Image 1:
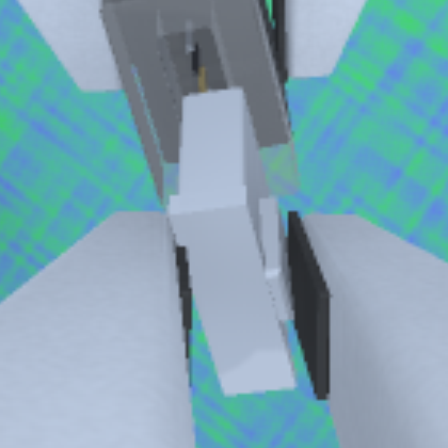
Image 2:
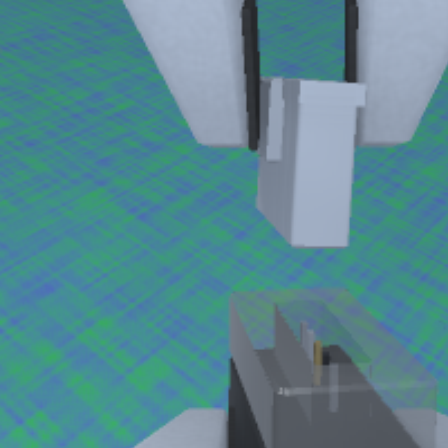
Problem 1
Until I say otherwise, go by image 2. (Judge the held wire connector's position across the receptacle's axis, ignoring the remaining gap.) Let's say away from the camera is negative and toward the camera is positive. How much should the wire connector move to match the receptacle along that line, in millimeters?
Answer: -1.8 mm

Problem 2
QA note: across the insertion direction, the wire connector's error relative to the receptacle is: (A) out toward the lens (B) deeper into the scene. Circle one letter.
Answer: A

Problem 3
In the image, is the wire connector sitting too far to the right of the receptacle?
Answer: No

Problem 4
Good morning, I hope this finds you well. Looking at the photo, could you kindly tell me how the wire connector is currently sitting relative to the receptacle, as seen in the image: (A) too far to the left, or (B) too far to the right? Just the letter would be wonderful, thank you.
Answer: A

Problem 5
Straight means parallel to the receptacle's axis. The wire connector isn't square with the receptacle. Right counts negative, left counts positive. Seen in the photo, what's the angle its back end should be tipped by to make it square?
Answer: 2°

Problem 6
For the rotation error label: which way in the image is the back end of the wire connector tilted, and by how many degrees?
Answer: Right, 2°

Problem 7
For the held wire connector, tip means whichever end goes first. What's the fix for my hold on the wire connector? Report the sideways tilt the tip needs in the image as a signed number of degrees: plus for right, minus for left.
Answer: 2°
